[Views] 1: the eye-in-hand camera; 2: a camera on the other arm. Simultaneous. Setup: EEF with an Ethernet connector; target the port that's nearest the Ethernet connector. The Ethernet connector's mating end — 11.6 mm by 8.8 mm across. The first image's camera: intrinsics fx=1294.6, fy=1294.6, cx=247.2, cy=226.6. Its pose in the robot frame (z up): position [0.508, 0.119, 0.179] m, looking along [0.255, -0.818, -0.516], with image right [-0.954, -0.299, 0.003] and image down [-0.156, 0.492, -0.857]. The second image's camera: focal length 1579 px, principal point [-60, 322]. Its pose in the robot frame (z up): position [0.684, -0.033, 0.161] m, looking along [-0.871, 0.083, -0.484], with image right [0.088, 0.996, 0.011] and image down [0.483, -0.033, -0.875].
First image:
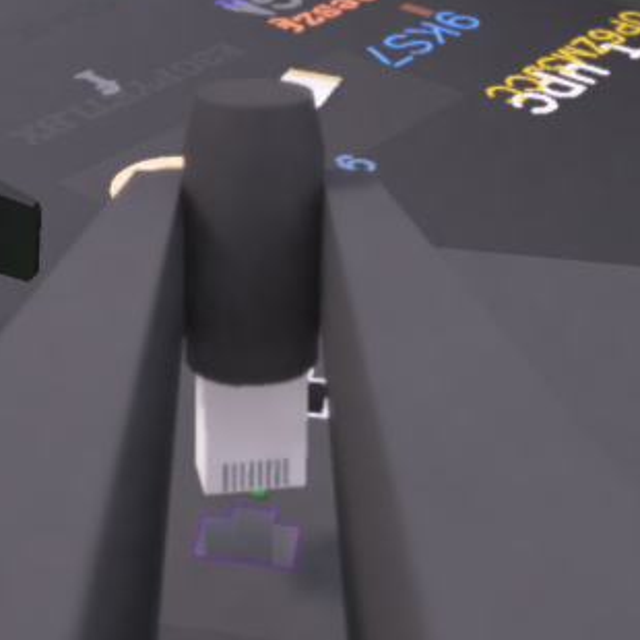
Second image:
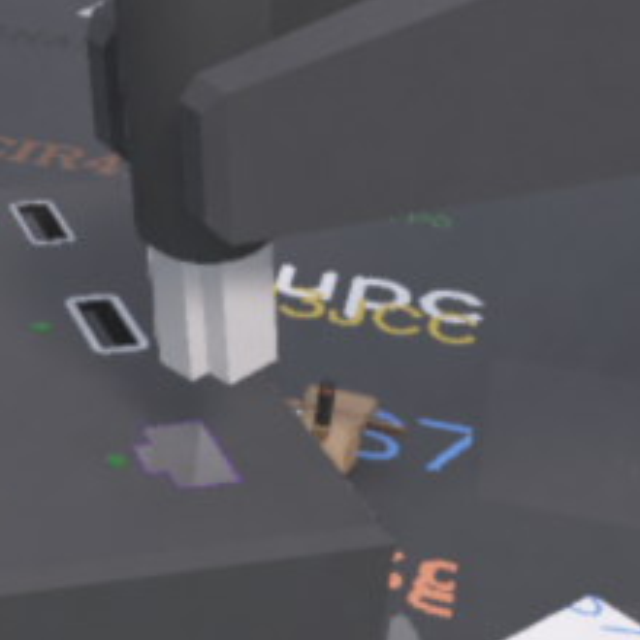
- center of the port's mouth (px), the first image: [247, 540]
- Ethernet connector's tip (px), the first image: [250, 476]
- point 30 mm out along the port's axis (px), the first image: [247, 342]
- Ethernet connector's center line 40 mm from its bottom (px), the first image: [253, 147]
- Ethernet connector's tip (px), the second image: [215, 351]
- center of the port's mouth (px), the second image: [189, 454]
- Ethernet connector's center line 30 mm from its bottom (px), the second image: [197, 95]
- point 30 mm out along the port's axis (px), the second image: [216, 205]
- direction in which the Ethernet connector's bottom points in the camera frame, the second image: [0.15, 0.83, 0.53]
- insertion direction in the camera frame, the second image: [-0.01, 0.87, 0.48]
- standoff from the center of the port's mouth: 12 mm
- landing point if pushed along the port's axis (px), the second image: [205, 448]
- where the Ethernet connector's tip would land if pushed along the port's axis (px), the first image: [249, 553]

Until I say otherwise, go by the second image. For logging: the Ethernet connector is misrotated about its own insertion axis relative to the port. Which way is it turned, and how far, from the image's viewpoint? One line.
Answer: counterclockwise 21 degrees

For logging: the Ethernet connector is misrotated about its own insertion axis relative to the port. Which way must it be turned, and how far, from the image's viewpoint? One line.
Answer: clockwise 21 degrees

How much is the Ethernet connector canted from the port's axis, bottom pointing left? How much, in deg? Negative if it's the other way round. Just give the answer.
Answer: -9

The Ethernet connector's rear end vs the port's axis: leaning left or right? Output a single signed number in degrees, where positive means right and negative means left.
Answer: -9

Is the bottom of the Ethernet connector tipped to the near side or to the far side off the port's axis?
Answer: far side

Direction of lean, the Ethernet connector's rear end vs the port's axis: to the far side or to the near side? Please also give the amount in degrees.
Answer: near side, 5 deg

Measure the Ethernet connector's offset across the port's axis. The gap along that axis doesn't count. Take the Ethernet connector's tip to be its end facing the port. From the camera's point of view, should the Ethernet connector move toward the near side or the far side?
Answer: Toward the near side.

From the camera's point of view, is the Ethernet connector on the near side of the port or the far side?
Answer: The far side.

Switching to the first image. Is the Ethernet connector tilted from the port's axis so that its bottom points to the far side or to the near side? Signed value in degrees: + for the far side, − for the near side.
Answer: -10

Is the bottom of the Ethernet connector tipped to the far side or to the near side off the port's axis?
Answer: near side
